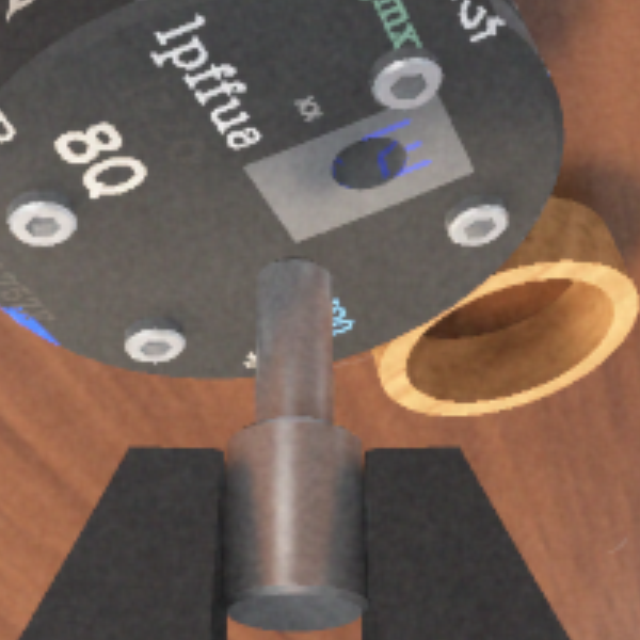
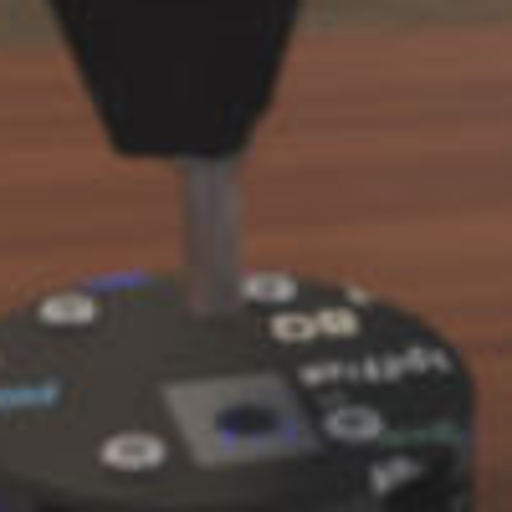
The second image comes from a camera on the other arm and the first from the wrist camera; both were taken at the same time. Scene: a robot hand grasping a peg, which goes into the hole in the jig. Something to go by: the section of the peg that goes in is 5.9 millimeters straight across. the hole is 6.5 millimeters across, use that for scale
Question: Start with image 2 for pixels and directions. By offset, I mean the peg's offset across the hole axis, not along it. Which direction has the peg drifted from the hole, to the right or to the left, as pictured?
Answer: It has drifted to the left.
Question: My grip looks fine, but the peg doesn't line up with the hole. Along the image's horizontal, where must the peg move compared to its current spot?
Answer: To the right of it.
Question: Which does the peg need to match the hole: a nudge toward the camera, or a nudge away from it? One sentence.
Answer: It needs a nudge toward the camera.
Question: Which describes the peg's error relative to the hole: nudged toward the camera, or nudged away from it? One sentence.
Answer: It's nudged away from the camera.
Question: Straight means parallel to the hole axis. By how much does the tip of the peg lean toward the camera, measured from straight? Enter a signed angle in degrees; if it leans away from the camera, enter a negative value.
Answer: 10°
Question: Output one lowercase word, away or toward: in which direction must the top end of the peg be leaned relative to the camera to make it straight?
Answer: toward
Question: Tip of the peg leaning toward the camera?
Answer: Yes
